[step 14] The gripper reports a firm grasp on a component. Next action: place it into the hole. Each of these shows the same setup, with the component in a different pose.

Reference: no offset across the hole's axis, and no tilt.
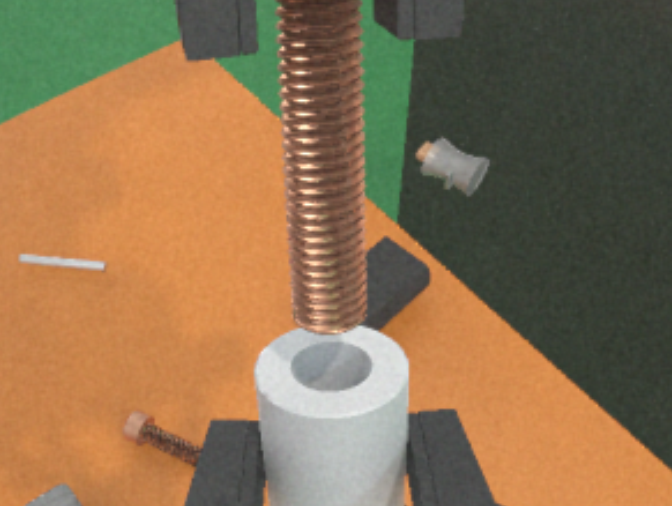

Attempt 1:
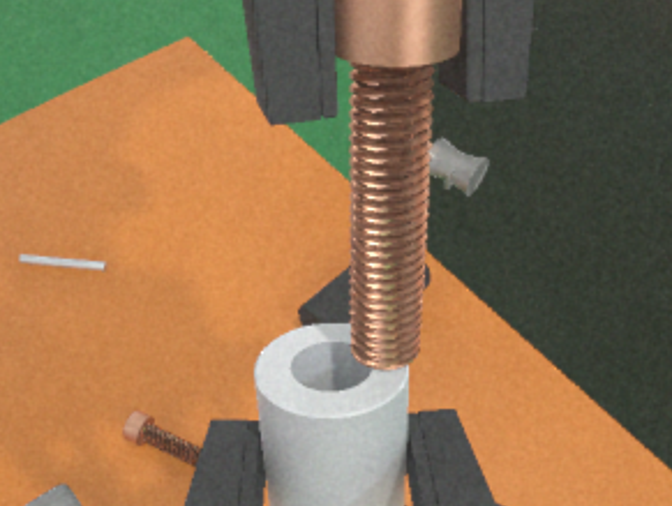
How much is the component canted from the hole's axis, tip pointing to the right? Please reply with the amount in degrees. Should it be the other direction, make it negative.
-1
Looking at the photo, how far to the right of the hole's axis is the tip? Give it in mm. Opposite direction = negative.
9.0

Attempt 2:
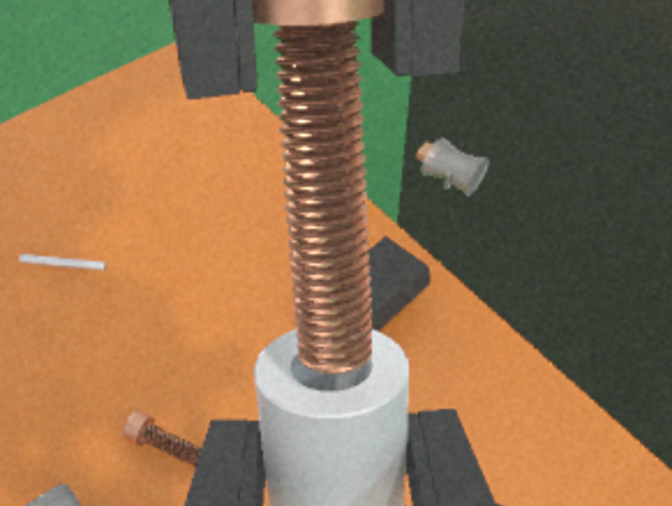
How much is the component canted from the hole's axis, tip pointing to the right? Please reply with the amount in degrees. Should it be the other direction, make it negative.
1
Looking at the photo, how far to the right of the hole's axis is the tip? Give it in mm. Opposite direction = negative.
0.7

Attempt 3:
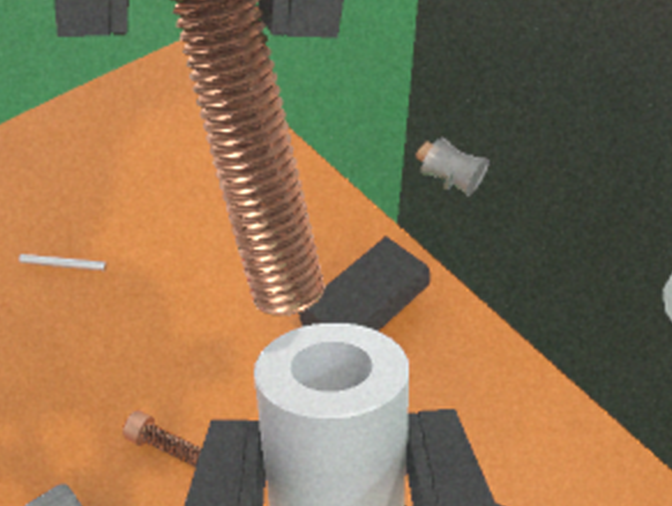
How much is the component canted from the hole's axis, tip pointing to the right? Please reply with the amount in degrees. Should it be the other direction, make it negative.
9
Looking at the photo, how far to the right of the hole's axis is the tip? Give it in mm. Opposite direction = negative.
-6.1

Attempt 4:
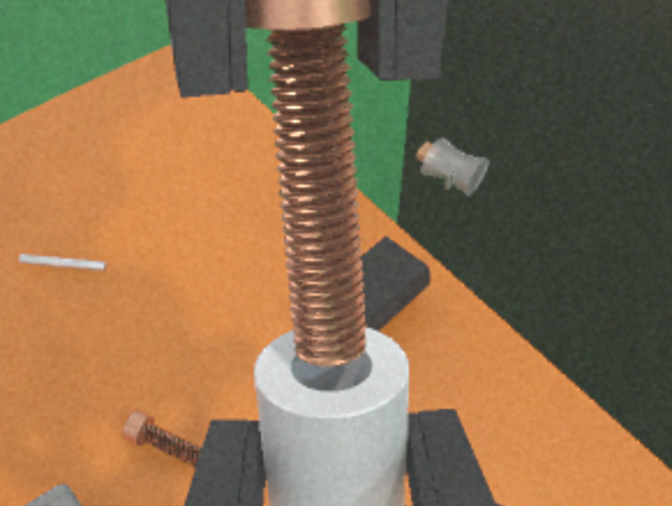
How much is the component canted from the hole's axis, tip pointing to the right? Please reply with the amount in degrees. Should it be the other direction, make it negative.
2
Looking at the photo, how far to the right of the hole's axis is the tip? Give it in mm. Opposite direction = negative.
0.0

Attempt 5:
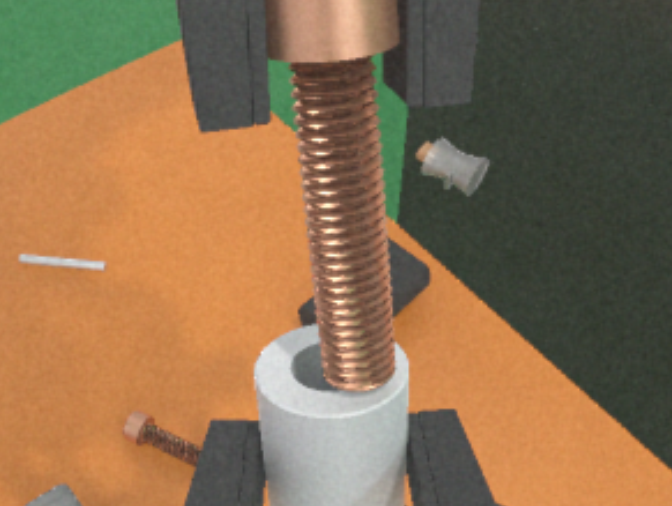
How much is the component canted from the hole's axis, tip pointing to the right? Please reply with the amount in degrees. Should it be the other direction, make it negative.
3
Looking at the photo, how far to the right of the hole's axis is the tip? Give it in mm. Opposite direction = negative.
4.6

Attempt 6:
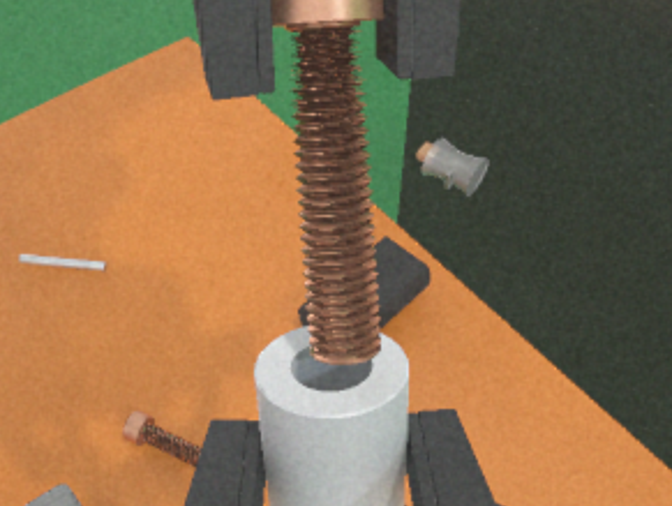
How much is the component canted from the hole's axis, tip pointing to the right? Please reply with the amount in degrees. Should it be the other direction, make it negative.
2
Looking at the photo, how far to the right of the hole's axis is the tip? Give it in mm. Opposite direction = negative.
2.4

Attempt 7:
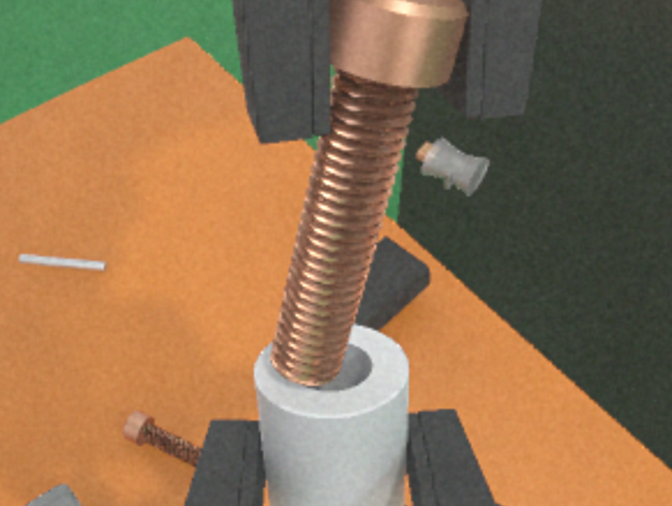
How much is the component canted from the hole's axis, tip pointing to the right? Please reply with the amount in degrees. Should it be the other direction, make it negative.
-13
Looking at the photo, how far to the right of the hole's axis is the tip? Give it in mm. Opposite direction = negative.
-4.3
